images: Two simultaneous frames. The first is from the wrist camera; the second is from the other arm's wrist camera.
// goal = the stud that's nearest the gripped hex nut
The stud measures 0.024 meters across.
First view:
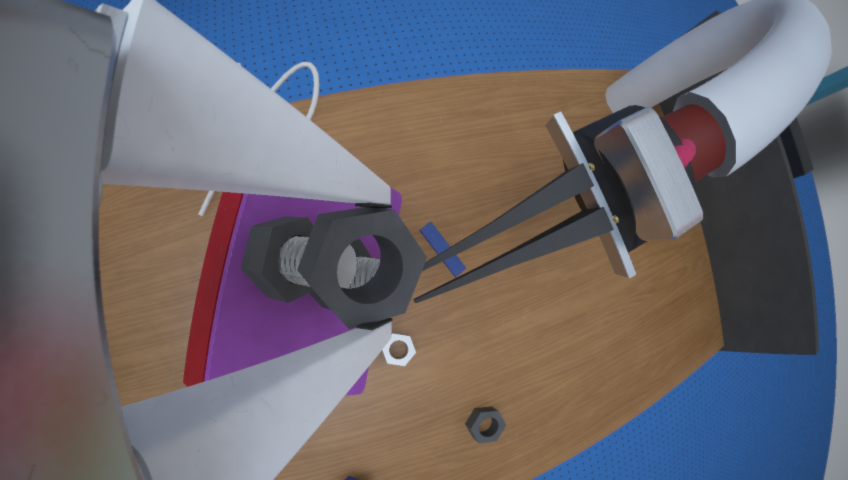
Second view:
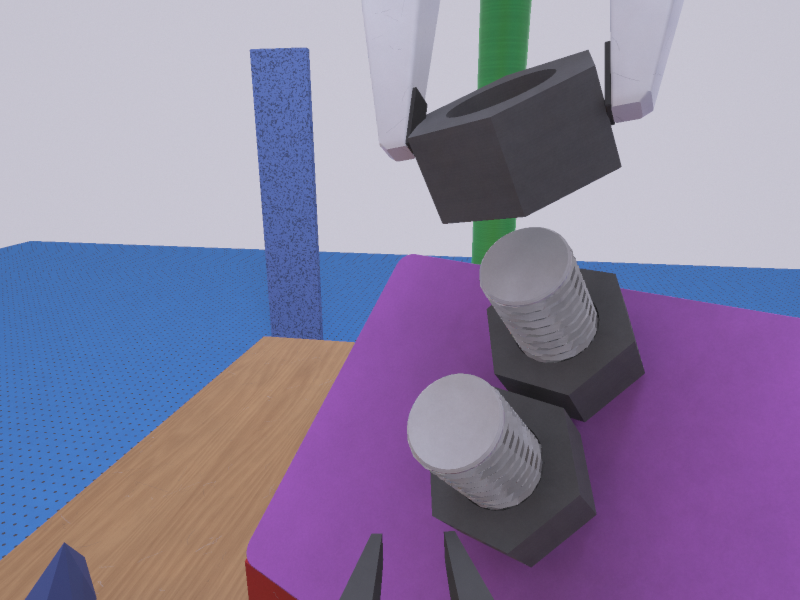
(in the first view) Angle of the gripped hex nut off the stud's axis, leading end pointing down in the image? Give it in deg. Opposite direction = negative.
-10

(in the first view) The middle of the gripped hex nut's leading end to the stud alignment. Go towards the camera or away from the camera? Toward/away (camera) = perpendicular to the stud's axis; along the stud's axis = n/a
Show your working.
The first view: leading end at [351, 258], stud at [340, 265]
The second view: leading end at [528, 180], stud at [522, 263]
Let g be the gap along the axis, d the offset away from the first view's camera, and s the offset downward in the first view
s ≈ -3.7 mm
In the first view it looks 4.2 mm out along the axis: 0.71 g + 0.71 d + 0.01 s = 4.2
In the second view it looks 16.0 mm out along the axis: 0.63 g - 0.63 d + 0.46 s = 16.0
Solving: g = 17.0 mm, d = -11.1 mm
Final answer: Away

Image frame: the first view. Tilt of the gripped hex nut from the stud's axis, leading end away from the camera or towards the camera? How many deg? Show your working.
If it were straight, the gripped hex nut would be seen about 47° from end-on
It's seen about 22° from end-on
Its rear end leans 47 - 22 = 25° towards the camera, so its leading end points away from the camera
Final answer: 25 deg away
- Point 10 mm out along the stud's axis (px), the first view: [356, 268]
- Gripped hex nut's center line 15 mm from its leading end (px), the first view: [365, 266]
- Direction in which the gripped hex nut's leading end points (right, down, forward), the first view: [-0.50, -0.15, 0.85]
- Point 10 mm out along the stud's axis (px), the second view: [510, 239]
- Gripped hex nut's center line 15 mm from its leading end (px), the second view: [507, 117]
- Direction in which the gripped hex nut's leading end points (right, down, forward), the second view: [0.39, 0.83, 0.39]
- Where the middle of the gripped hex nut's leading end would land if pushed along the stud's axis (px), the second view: [548, 226]
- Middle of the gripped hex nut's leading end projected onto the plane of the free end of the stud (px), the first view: [322, 254]

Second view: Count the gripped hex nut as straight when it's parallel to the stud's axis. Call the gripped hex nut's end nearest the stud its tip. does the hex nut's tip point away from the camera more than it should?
no

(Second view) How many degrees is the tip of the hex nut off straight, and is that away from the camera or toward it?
27°, toward the camera
